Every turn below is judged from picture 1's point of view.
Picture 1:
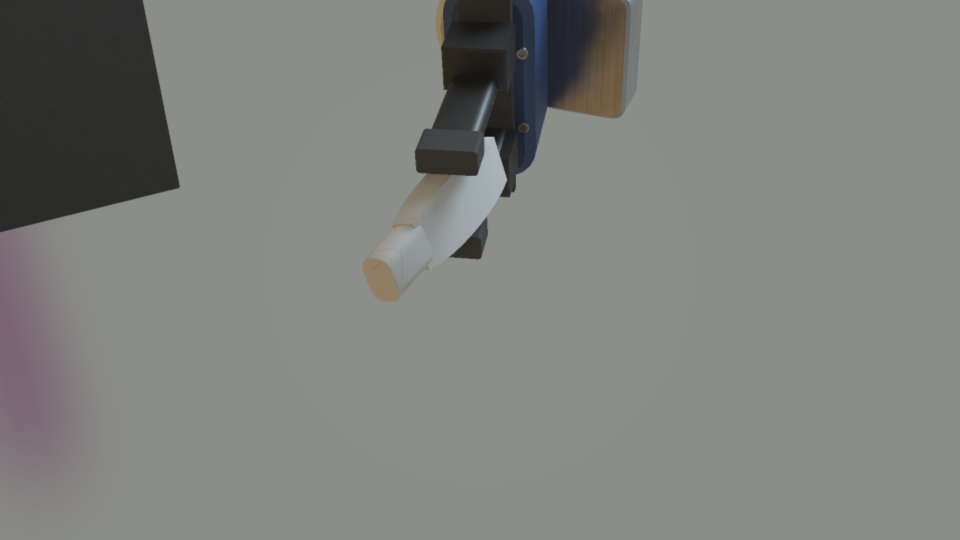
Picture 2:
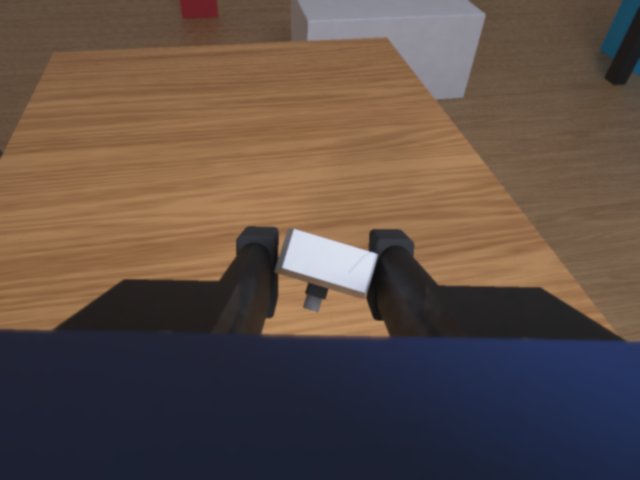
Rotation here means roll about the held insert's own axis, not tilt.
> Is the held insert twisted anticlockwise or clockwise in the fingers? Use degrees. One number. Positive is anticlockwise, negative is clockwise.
+15.6

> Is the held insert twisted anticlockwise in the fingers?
yes
